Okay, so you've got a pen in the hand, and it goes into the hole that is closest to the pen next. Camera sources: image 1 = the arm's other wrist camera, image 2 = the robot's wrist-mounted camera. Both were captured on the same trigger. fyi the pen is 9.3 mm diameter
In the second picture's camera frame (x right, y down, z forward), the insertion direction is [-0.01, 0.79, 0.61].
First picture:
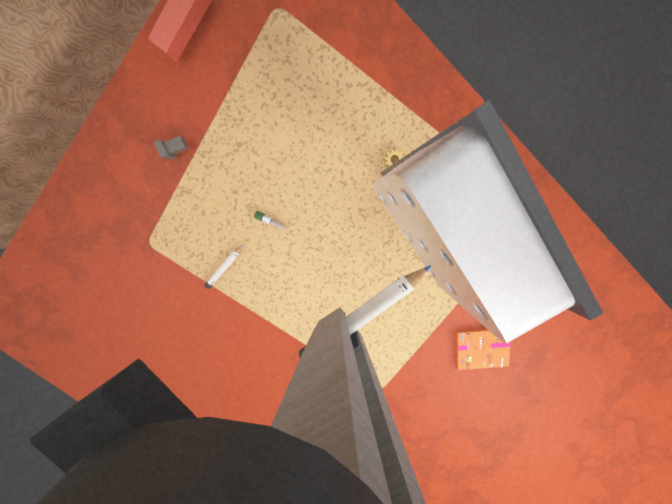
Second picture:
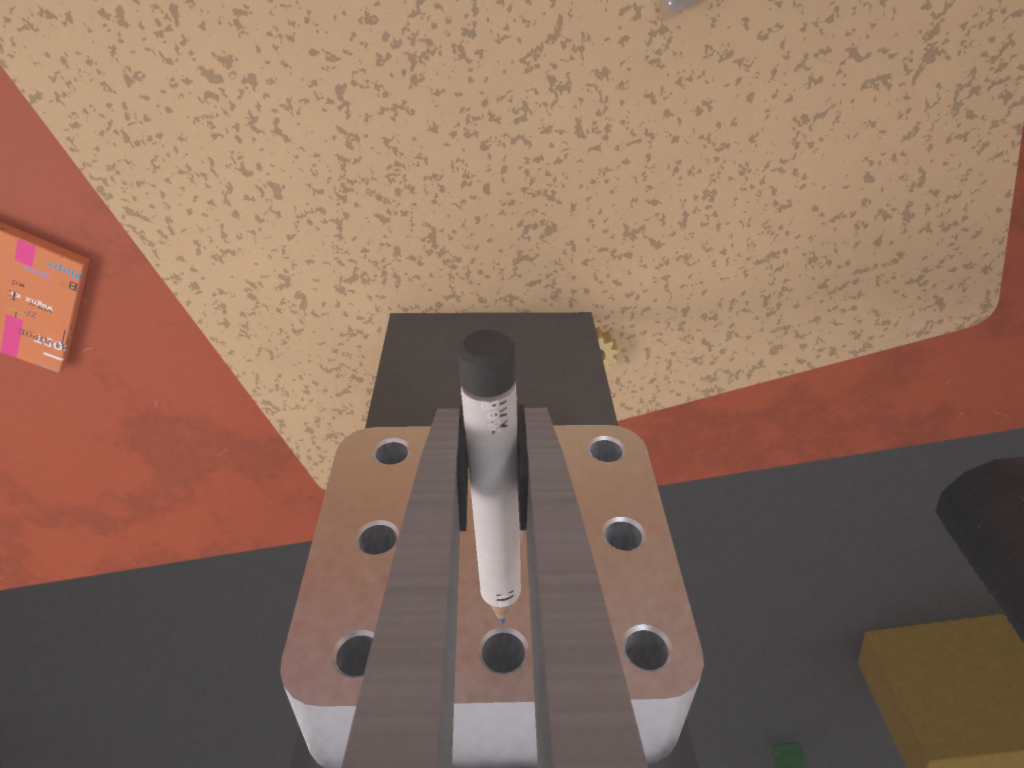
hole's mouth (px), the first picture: (446, 258)
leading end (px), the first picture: (430, 265)
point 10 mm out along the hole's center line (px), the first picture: (429, 269)
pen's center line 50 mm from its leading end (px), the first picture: (353, 321)
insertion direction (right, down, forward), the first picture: [0.81, -0.57, -0.14]
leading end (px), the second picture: (502, 621)
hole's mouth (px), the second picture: (503, 650)
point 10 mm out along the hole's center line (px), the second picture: (503, 627)
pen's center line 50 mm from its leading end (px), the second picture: (494, 487)
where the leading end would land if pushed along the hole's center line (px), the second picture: (502, 639)
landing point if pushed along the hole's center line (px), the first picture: (444, 257)
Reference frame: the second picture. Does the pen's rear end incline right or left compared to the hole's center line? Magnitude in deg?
left, 2°
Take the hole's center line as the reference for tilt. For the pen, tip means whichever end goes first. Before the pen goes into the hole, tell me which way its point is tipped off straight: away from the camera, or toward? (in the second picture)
Away
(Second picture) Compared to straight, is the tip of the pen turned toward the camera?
No
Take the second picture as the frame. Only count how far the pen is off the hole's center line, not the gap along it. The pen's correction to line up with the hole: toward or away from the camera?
Toward
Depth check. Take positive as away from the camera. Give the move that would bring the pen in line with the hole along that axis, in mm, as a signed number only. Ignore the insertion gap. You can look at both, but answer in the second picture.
-2.9
